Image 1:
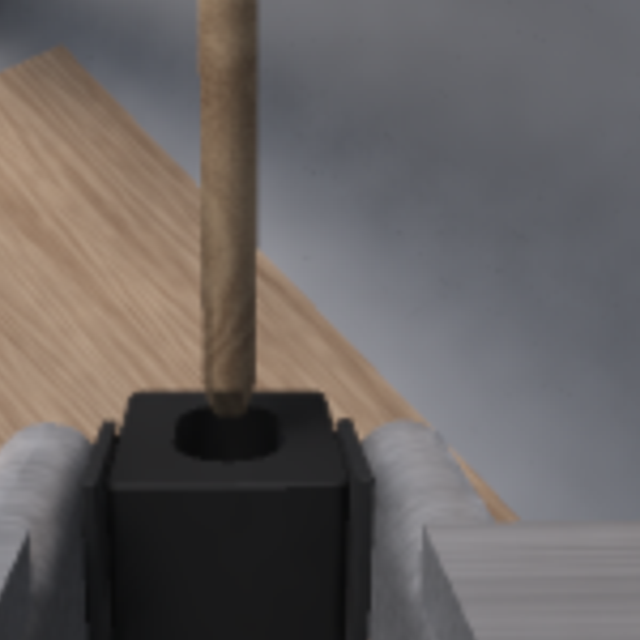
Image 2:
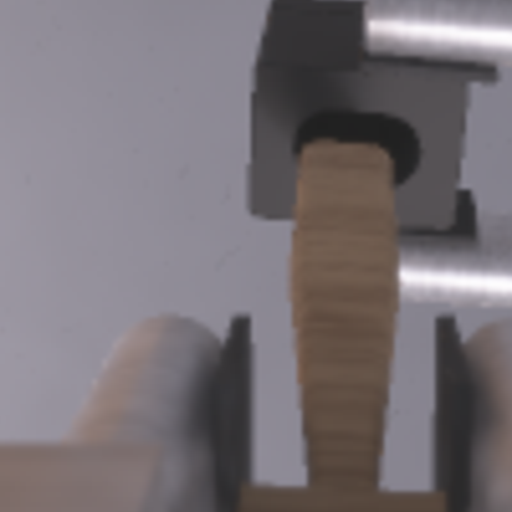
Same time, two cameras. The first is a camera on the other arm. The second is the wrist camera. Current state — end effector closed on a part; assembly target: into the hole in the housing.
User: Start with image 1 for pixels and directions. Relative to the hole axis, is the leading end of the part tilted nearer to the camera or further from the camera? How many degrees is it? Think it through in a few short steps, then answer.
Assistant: If it were straight, the part would be seen about 72° from end-on
It's seen about 72° from end-on
Its tail end leans 72 - 72 = 0°
Answer: 0°

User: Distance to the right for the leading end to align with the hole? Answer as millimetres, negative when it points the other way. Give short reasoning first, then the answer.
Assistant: Leading end at (229, 405), hole at (228, 431)
Gap along the axis ≈ 2.7 mm
Pushed straight in, it lands at (229, 426)
Its miss has a component of 0.7 px to the right
Scale that way ≈ 8.27 px/mm
Offset = 0.7 / 8.27 = 0.1 mm
Answer: -0.1

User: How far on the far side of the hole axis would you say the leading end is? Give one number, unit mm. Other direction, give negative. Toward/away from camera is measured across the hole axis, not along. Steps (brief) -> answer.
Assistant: Image 1: leading end at (229, 405), hole at (228, 431)
Image 2: leading end at (345, 154), hole at (357, 150)
Let g be the gap along the axis, d the offset away from image 1's camera, and s the offset to the right in image 1
s ≈ 0.1 mm
In image 1 it looks 3.1 mm out along the axis: 0.94 g + 0.33 d = 3.1
In image 2 it looks -1.8 mm across the axis (right is positive): -1.0 d + 0.09 s = -1.8
Solving: g = 2.7 mm, d = 1.8 mm
Answer: +1.8
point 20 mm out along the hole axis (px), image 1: (227, 266)
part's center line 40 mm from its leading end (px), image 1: (228, 58)
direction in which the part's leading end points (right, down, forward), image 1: [-0.03, 0.95, 0.33]
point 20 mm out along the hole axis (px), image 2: (358, 194)
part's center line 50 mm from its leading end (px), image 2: (344, 283)
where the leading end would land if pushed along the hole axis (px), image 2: (345, 148)
